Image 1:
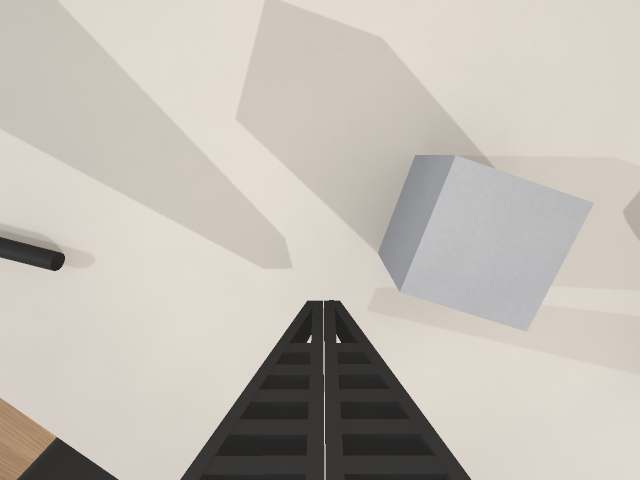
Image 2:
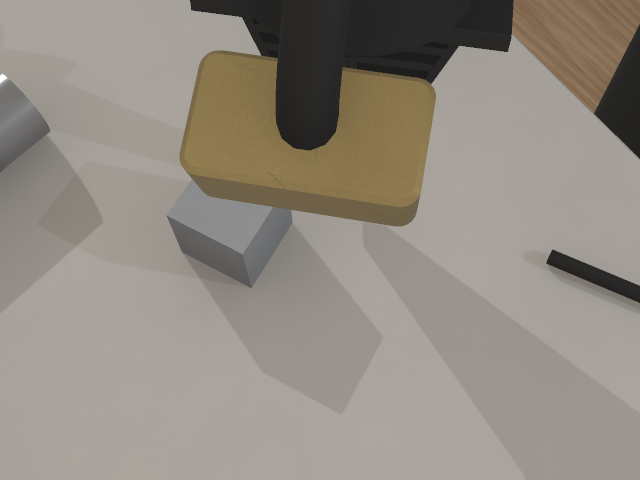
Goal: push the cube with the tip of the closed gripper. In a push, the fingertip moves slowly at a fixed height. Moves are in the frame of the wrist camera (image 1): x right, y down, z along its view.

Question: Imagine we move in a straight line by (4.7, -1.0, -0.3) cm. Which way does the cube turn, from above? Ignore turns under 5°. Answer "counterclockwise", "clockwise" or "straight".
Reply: counterclockwise

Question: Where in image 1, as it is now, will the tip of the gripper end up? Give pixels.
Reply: (491, 278)

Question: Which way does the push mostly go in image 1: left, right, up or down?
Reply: right

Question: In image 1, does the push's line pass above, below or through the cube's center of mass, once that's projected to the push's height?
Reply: Below it

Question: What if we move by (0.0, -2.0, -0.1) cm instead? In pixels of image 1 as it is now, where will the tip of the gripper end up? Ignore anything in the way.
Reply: (323, 242)

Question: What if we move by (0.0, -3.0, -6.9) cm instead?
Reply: (332, 133)

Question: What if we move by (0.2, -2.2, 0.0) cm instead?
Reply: (331, 235)
